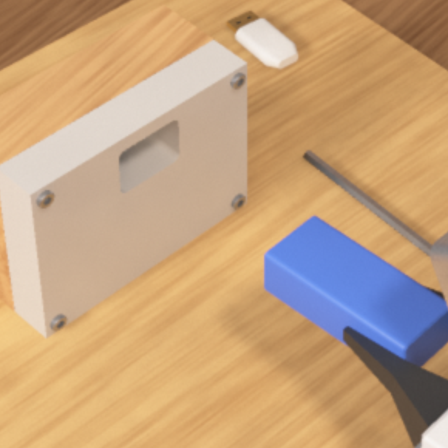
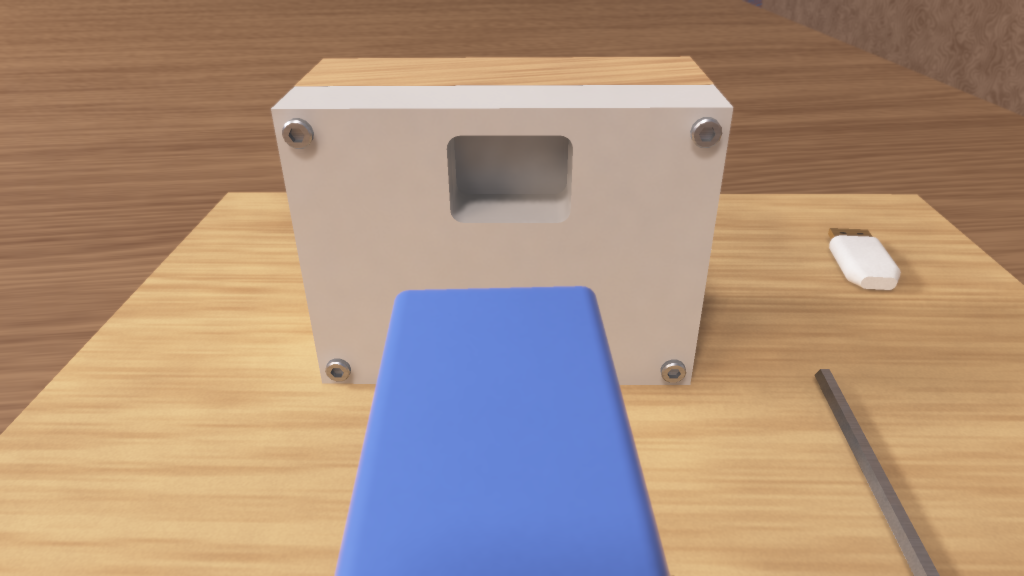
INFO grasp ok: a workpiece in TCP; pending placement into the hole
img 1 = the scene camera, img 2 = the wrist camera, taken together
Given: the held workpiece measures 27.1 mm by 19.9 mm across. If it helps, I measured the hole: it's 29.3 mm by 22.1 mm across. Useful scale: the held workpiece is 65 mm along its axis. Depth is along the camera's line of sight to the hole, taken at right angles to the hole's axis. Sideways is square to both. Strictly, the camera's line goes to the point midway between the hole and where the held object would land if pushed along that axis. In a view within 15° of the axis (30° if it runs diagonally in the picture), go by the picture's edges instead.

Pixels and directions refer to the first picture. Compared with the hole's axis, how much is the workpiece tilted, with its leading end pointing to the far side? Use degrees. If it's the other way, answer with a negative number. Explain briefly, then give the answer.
Leading end at (289, 251)
50 mm back along its center line: (395, 322)
If it were straight, that would be at (390, 327)
The difference has a component of 0.9 px to the far side
At about 1.18 px/mm, that's 0.9 / 1.18 = 0.8 mm
Its rear end leans asin(0.8 / 50) = 1° that way, so its leading end points to the near side
Final answer: -1

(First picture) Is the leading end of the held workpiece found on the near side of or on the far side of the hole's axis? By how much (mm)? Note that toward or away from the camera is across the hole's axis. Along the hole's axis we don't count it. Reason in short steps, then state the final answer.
The first picture: leading end at (289, 251), hole at (149, 156)
The second picture: leading end at (496, 346), hole at (510, 180)
Let g be the gap along the axis, d the offset away from the first picture's camera, and s the offset downward in the first picture
s ≈ -2.9 mm
In the first picture it looks 60.0 mm out along the axis: 0.83 g + 0.56 d = 60.0
In the second picture it looks -0.7 mm across the axis (right is positive): 0.59 d - 0.81 s = -0.7
Solving: g = 75.8 mm, d = -5.2 mm
Final answer: 5.2 mm to the near side

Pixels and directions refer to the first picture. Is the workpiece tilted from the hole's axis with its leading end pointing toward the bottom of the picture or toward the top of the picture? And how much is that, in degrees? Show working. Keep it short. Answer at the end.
Leading end at (289, 251)
50 mm back along its center line: (395, 322)
If it were straight, that would be at (390, 327)
The difference has a component of 7.0 px toward the top of the picture
At about 2.91 px/mm, that's 7.0 / 2.91 = 2.4 mm
Its rear end leans asin(2.4 / 50) = 3° that way, so its leading end points toward the bottom of the picture
Final answer: 3° down

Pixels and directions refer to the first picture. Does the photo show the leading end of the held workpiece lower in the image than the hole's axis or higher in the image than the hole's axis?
Higher

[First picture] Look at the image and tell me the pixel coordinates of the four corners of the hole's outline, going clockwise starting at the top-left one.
(118, 154), (178, 117), (179, 158), (120, 196)

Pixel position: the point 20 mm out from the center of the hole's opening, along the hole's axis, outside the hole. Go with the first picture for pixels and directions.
(185, 183)

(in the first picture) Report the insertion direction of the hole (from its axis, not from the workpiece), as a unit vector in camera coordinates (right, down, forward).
[-0.77, -0.49, 0.42]

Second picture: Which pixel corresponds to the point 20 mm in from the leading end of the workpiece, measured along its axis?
(499, 445)

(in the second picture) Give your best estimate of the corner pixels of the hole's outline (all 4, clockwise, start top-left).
(445, 135), (573, 135), (570, 222), (451, 222)

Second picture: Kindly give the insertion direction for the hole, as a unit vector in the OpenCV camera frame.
[0.02, -0.51, 0.86]

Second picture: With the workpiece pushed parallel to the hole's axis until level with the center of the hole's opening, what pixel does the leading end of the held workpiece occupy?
(508, 156)

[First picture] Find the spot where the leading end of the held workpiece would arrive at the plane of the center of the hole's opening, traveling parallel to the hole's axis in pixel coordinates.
(148, 145)

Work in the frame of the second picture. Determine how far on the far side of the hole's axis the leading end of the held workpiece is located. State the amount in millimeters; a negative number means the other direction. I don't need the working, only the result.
-5.9

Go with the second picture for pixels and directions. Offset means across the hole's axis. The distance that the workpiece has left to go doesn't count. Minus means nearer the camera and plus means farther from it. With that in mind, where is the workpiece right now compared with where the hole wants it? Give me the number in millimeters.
-5.9 mm
